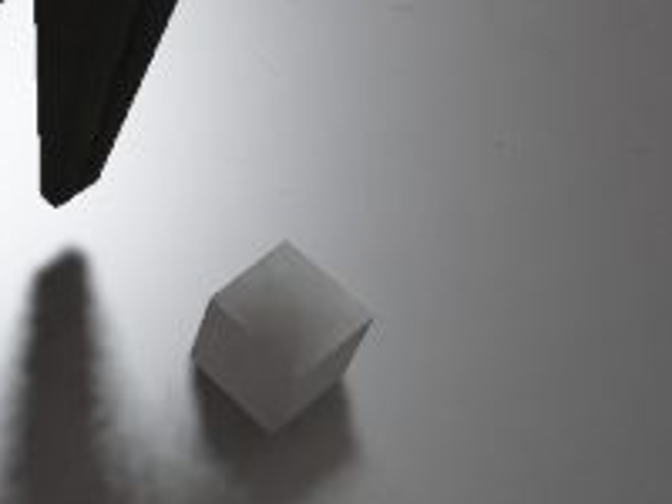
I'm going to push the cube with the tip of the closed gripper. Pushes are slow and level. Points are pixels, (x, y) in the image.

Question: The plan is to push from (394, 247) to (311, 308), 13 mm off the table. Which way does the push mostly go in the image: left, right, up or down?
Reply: left

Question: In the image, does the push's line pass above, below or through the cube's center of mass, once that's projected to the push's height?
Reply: Through it

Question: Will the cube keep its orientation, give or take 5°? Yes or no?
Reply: Yes
